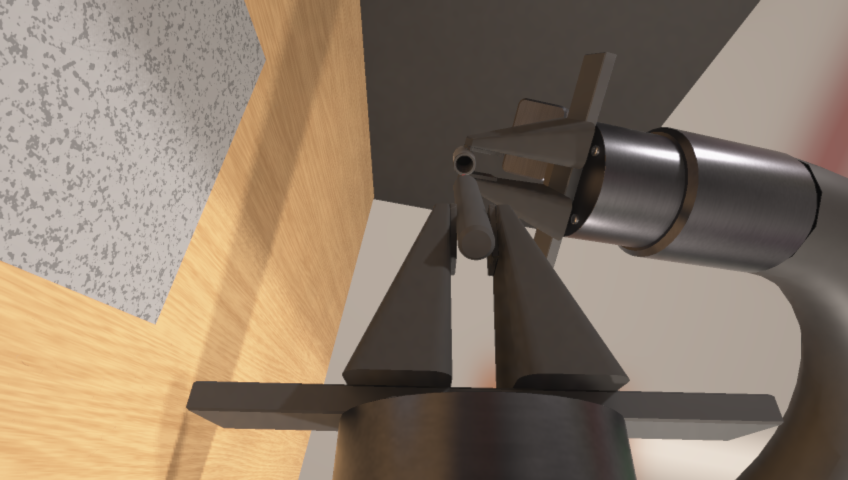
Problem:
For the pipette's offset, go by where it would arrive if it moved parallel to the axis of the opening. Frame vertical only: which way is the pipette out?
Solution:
Toward the bottom
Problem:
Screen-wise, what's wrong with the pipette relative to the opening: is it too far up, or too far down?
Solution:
It's too far down on the screen.
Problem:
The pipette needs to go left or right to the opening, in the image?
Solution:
Right
